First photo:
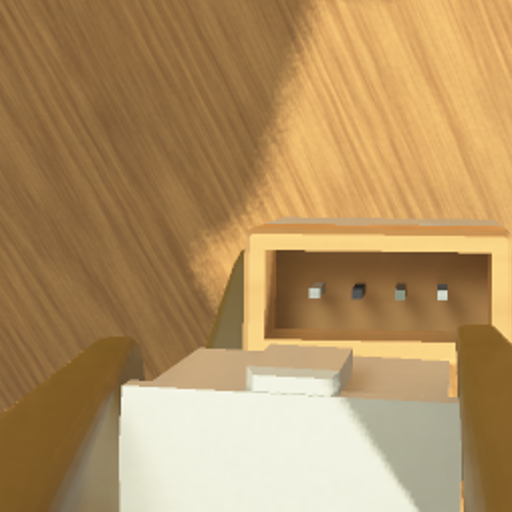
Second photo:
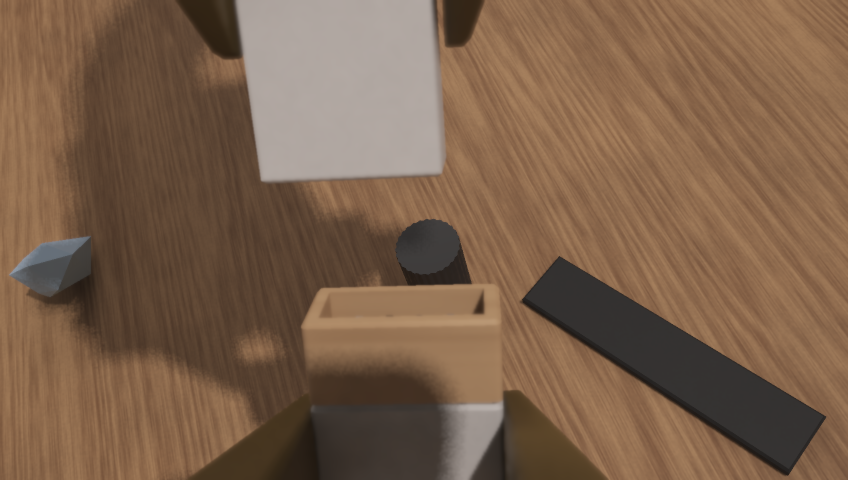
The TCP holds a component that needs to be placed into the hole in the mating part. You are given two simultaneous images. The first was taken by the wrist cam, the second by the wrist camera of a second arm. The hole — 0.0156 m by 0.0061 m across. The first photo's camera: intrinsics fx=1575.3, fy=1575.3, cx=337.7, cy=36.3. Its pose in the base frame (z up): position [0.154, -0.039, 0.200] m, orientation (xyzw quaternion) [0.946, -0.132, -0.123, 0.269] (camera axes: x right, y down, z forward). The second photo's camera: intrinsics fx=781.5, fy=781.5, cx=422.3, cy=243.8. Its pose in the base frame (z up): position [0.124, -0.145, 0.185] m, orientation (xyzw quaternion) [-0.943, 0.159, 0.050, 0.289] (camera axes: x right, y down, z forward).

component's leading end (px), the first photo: x=322, y=400
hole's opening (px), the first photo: x=377, y=296
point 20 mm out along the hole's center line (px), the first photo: x=364, y=325
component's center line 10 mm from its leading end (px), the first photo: x=306, y=427
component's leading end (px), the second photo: x=356, y=172
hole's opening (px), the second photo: x=403, y=302
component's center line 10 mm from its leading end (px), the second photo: x=344, y=52
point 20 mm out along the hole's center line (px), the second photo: x=389, y=96
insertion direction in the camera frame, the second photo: [0.05, 0.94, 0.34]
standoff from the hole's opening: 14.5 mm
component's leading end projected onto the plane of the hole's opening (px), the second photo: x=369, y=325
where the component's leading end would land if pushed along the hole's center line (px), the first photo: x=337, y=369
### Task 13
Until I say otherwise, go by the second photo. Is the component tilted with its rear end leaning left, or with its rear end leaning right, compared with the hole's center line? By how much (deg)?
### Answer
1° left
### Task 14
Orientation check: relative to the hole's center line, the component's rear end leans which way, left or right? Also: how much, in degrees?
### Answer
1° left
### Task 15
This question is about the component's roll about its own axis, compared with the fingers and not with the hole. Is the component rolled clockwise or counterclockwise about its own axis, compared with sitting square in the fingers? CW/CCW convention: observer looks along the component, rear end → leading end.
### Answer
clockwise
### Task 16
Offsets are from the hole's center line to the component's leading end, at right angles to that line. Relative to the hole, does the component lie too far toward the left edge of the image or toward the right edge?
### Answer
It lies too far toward the left edge.
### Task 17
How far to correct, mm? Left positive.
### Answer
-3.4 mm
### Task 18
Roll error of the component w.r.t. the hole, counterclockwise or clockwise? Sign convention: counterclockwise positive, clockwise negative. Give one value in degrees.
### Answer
-2
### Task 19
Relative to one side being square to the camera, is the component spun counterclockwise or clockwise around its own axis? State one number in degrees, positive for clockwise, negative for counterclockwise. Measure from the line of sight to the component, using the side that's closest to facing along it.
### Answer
11
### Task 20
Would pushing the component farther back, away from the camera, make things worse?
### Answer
No
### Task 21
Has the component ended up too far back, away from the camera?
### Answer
No
